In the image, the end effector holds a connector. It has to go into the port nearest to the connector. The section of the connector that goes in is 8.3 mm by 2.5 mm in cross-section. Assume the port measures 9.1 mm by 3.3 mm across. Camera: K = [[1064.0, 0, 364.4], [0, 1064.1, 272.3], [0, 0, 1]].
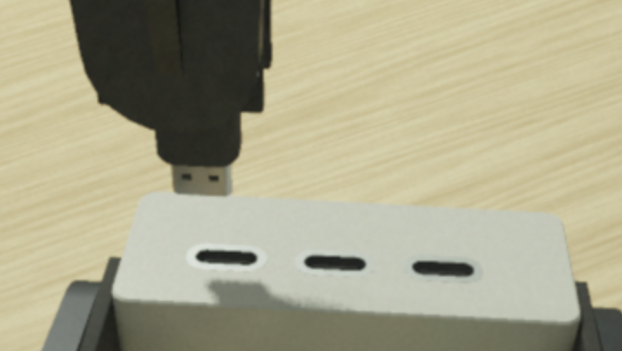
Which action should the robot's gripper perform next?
Move the connector 3 mm right and 2 mm to the near side. Then push it straight in.
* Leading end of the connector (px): [202, 191]
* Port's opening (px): [226, 257]
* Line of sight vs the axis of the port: 50°
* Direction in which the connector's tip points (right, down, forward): [-0.05, 0.74, 0.67]
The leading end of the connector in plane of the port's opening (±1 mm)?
No
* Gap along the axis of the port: 10 mm
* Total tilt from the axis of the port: 1°
